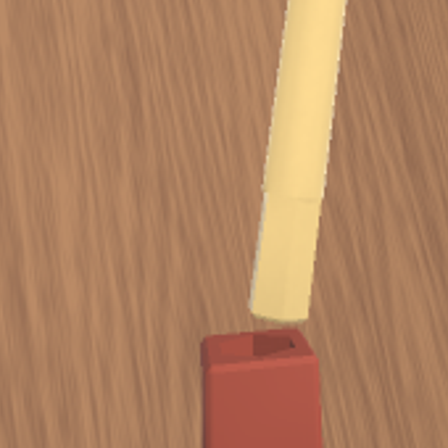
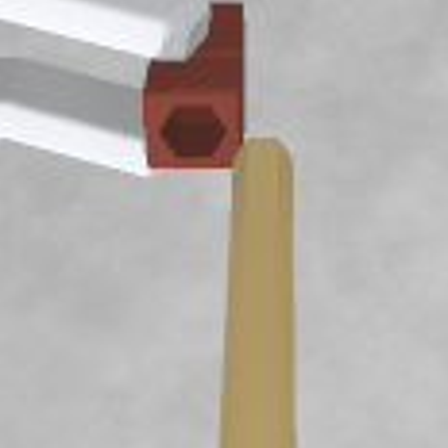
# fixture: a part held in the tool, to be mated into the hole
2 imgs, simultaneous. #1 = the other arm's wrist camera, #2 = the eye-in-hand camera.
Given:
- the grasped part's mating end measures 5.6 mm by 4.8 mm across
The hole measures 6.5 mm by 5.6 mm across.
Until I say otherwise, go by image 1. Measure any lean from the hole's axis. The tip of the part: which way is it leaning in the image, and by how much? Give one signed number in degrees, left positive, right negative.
10°

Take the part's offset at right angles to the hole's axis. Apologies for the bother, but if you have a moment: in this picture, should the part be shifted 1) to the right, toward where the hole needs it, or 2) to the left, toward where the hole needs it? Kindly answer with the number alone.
2

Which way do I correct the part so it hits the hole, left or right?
left

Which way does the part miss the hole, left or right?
right

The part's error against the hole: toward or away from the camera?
Away
